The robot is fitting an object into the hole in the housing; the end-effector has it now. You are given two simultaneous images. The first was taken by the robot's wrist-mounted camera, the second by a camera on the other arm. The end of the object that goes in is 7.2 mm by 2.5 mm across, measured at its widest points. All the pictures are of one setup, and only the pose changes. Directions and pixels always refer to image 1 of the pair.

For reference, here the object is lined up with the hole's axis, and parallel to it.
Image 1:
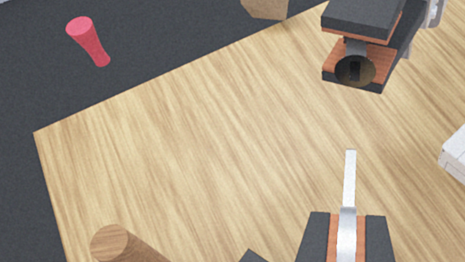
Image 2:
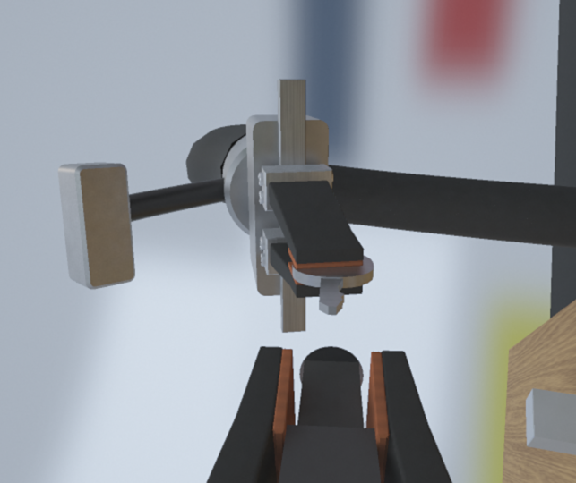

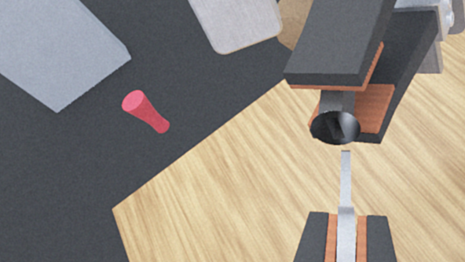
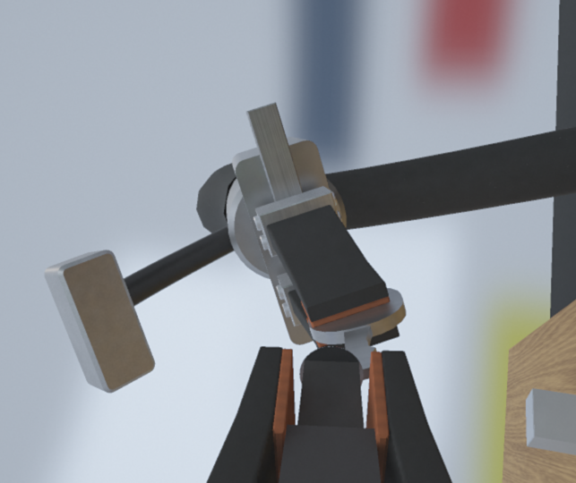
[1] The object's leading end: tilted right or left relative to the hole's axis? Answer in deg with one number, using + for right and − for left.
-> -2
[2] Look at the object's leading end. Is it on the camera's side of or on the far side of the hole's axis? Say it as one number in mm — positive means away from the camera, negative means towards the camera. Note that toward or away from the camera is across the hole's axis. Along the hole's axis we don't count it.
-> +6.6
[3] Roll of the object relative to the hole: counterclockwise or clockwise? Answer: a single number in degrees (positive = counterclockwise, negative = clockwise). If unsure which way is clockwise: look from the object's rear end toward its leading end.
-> -16
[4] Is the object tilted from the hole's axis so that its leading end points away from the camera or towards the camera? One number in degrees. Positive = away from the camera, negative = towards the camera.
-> +2
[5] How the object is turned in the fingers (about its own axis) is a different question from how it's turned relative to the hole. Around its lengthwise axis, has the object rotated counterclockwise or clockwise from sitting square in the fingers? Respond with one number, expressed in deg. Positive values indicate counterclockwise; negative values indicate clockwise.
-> 0

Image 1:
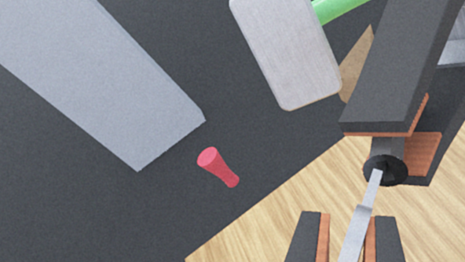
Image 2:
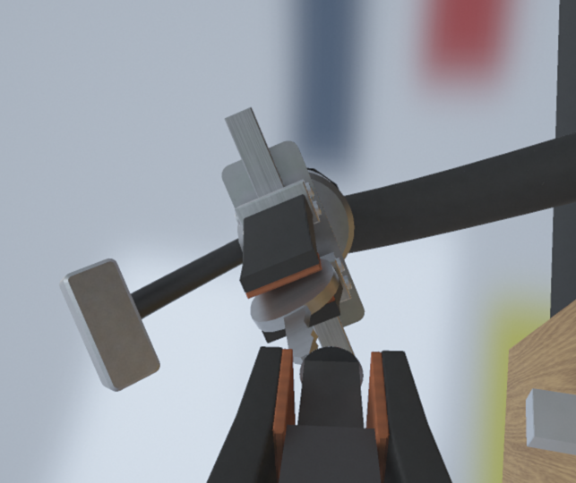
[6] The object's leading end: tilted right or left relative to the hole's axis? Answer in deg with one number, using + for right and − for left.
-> +6
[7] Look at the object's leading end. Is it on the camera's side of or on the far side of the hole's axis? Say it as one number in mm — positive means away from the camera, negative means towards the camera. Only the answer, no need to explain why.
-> -4.8
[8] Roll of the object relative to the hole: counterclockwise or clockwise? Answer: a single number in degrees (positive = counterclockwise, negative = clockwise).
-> -29
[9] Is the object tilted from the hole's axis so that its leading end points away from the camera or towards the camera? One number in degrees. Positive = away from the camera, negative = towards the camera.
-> +7
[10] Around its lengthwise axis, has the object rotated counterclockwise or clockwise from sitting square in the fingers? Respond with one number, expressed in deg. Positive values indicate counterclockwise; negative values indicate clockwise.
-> -7

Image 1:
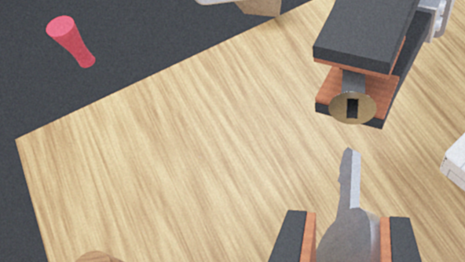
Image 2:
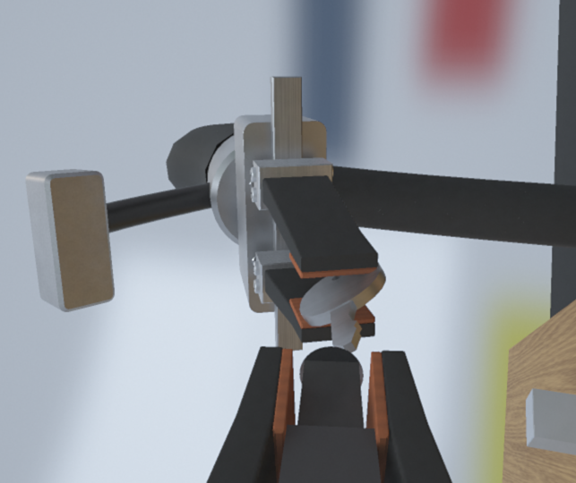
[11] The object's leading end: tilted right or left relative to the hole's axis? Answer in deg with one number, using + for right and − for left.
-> 0
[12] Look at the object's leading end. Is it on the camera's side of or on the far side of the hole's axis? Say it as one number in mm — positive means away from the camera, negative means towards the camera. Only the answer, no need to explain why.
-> +4.0
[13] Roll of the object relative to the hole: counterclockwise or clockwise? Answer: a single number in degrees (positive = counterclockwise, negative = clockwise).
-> -31
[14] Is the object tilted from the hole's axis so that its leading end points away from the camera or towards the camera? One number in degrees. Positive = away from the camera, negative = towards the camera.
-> +2
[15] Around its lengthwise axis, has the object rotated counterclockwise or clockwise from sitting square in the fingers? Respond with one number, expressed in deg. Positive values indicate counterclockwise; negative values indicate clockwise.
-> -31

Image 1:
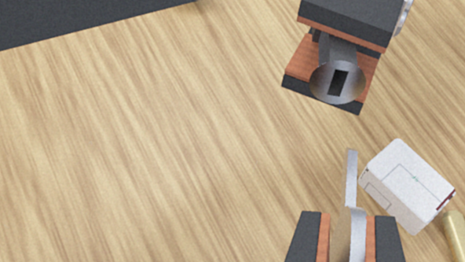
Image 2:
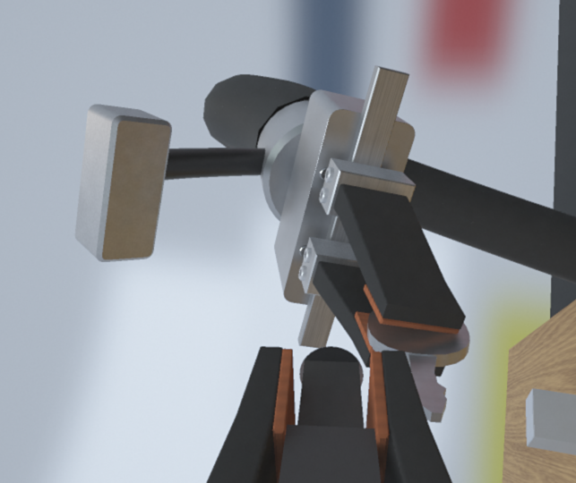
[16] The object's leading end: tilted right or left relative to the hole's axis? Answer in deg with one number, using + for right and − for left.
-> +5
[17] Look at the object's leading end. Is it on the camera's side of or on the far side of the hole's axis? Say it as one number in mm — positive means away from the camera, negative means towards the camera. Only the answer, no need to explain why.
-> +23.7
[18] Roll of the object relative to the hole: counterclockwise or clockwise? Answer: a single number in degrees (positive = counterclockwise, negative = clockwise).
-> +2
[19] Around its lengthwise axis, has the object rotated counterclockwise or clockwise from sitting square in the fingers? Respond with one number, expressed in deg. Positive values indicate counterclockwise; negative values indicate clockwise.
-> -13

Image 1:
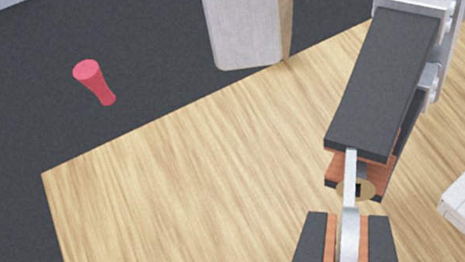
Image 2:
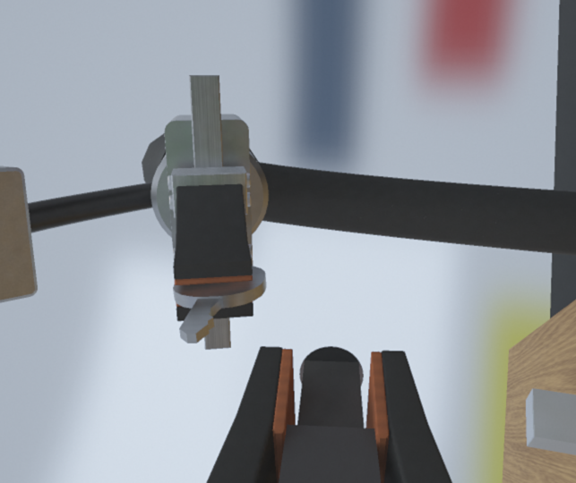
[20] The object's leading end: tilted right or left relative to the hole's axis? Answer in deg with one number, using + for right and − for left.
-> 0
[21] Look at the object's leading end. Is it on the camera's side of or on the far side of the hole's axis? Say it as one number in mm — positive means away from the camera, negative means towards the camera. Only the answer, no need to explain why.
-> -31.9
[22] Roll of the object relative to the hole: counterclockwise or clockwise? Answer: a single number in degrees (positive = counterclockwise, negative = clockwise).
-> -4
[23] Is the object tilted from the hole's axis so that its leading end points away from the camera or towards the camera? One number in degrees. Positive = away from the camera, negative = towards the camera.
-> +1
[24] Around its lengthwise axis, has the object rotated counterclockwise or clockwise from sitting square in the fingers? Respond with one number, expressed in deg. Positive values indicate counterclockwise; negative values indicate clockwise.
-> -4
